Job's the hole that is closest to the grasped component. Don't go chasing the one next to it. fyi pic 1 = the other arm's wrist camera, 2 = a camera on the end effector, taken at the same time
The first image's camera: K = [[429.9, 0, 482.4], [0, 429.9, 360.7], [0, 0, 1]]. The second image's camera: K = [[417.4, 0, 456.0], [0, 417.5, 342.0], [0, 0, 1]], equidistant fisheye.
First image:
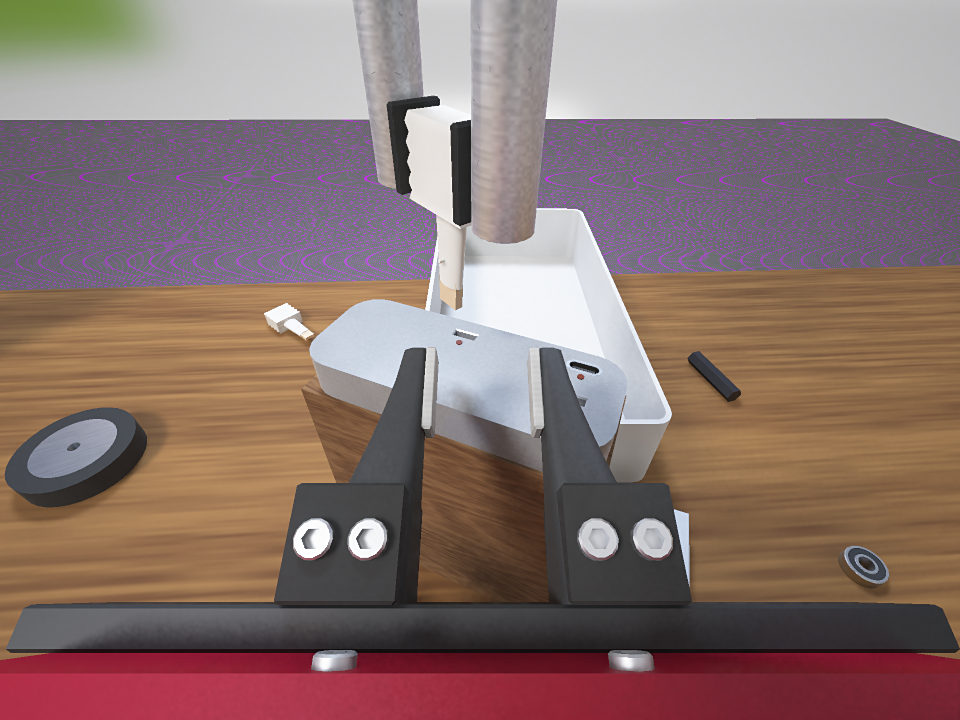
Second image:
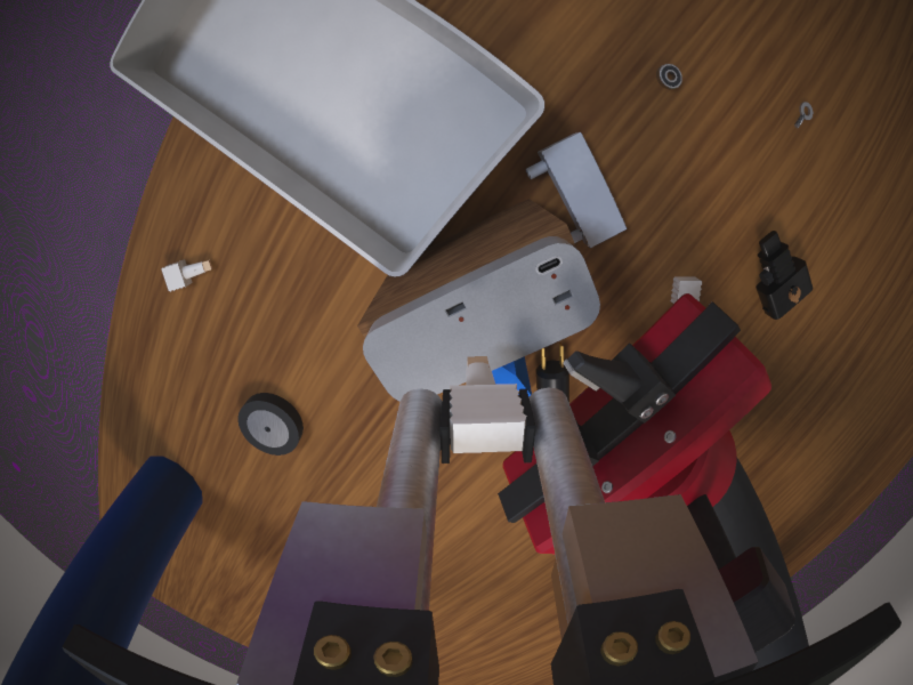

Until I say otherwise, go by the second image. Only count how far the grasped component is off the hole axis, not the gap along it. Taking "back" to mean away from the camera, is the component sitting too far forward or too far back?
too far back

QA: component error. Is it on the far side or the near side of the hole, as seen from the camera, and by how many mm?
Far side, 11 mm

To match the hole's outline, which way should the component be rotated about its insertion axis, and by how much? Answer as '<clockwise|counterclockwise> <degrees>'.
counterclockwise 27

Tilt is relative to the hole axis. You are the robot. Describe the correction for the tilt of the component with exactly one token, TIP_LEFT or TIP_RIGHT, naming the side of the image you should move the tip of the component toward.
TIP_RIGHT

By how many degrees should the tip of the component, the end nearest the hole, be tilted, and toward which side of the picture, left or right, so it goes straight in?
2° to the right

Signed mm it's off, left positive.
-7 mm

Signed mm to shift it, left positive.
7 mm
